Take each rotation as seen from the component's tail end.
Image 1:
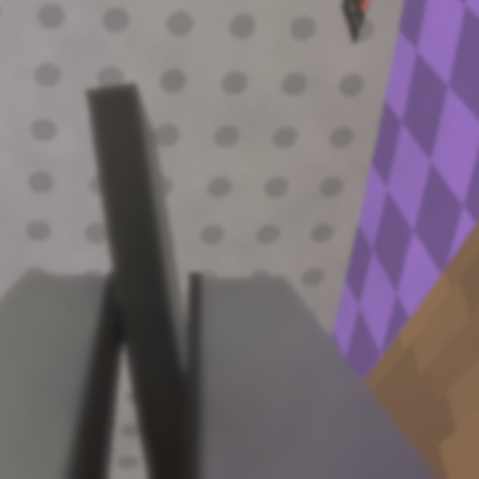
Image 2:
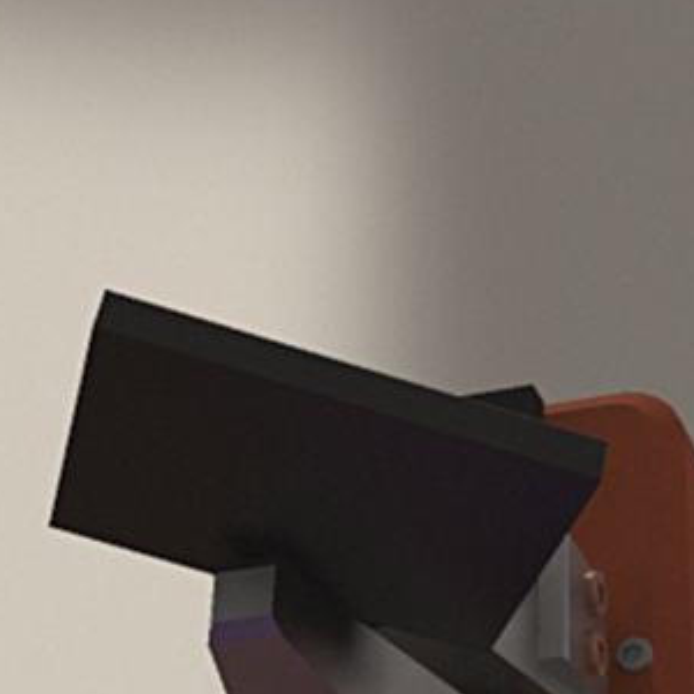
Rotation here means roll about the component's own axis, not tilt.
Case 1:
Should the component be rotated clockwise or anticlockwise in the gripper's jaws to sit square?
clockwise
